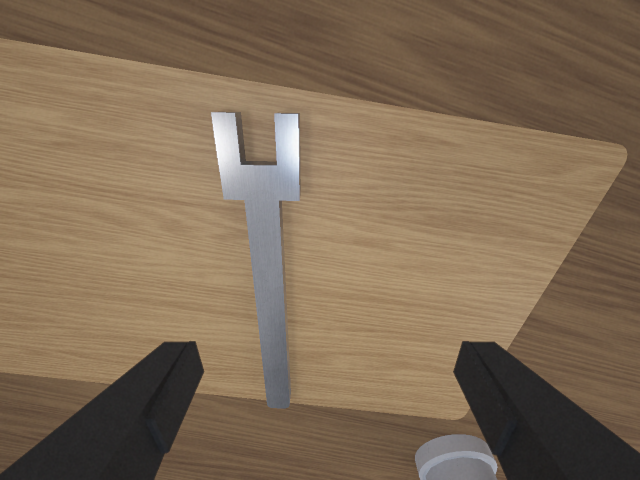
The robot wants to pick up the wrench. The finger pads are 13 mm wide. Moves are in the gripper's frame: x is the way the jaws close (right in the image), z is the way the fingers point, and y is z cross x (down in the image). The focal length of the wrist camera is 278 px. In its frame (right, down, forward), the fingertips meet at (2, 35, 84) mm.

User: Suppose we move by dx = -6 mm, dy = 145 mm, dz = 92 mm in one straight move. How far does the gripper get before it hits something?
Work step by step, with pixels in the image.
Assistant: Path of the gripper's tip: (327, 356) to (318, 387)
Height above the table: 130 mm to 38 mm
Nothing is in the way.
Answer: All the way
